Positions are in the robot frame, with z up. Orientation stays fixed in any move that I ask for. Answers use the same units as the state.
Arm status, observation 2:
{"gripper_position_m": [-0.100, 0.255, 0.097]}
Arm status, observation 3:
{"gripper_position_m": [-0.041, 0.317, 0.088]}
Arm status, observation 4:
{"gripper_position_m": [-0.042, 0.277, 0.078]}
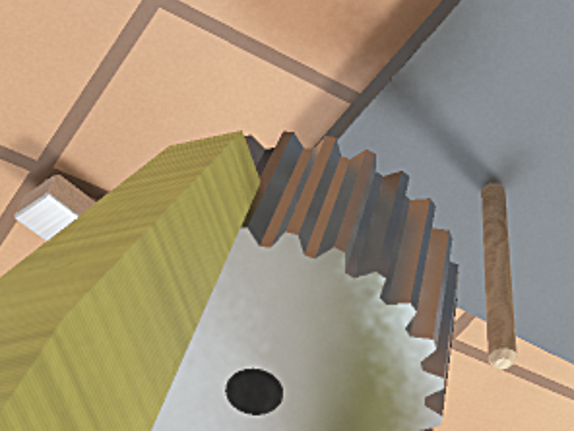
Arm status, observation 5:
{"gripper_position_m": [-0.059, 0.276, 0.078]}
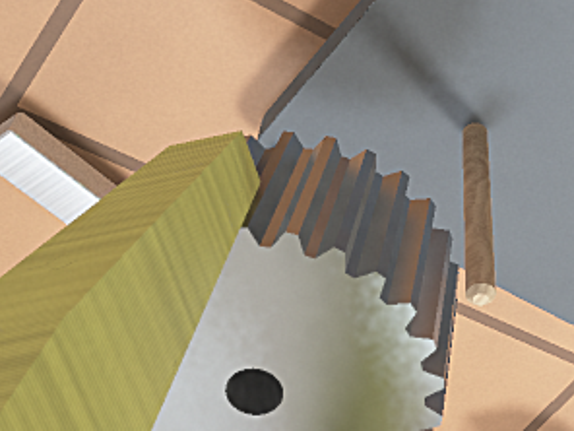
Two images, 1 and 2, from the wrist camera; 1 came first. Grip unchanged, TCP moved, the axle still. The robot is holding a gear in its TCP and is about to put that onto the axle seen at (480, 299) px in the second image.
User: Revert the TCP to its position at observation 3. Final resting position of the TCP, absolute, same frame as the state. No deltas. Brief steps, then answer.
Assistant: Now at [-0.059, 0.276, 0.078]
Move by [0.018, 0.041, 0.010]
x: -0.059 + 0.018 = -0.041
y: 0.276 + 0.041 = 0.317
z: 0.078 + 0.010 = 0.088
So: [-0.041, 0.317, 0.088]
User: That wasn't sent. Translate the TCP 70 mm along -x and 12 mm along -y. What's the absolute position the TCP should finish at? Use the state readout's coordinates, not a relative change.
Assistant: [-0.129, 0.264, 0.078]
